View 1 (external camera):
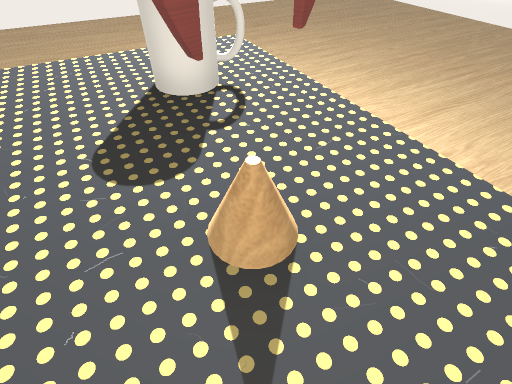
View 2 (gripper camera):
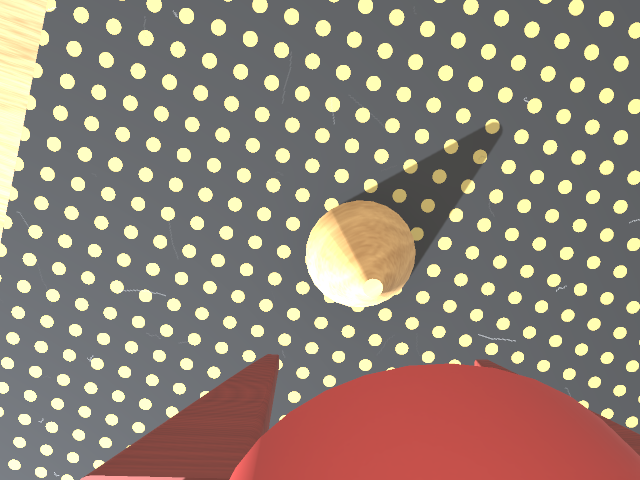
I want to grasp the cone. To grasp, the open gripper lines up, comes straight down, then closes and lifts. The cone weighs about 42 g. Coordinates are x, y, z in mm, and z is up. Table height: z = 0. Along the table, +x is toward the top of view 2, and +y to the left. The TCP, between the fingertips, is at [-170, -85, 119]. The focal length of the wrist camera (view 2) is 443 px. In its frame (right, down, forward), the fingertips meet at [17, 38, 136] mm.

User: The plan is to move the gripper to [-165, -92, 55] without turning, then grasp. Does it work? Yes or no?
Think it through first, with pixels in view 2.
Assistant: Open fingertips: [307, 283] and [441, 286]
Their height above the table: 55 mm
Way in: clear.
The fingers overlap it by 5 mm from their tips.
Width at the pads: 12 mm
Once gripped, the pads press on it about 25° from head-on.
Weight: about 42 g
Center of mass: [363, 263], 0 mm horizontally from the middle of where it's gripped
The pads can hold that.
Answer: Yes

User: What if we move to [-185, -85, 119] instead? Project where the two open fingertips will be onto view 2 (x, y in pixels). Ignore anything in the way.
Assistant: [280, 405] and [470, 410]

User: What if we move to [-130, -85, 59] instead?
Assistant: [289, 205] and [432, 209]

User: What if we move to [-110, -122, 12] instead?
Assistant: [368, 154] and [484, 157]

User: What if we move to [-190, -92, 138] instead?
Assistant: [299, 462] and [516, 467]

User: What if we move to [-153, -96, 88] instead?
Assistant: [316, 280] and [479, 284]

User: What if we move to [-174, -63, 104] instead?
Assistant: [219, 351] and [395, 356]

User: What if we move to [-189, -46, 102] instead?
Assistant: [172, 388] and [342, 392]

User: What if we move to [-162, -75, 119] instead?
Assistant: [244, 336] and [441, 341]
